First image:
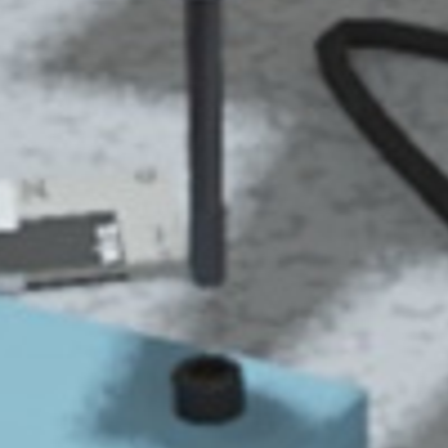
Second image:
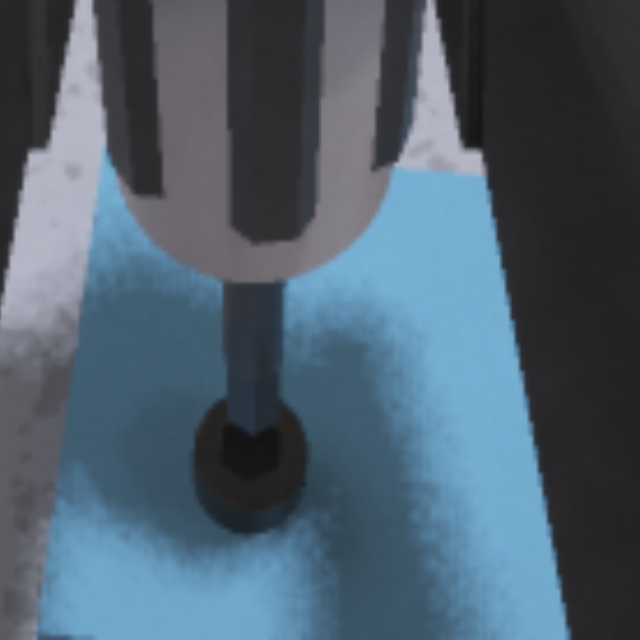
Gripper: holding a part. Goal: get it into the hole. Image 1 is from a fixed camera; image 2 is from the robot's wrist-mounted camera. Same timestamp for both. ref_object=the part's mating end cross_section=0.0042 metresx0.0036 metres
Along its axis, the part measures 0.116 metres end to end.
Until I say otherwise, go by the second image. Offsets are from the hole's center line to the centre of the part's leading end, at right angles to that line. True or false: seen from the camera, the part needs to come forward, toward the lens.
False
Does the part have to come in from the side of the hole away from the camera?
No
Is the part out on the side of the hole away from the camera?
No
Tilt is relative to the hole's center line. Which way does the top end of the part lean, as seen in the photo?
Left
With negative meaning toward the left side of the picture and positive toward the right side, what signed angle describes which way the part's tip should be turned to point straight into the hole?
-1.5°
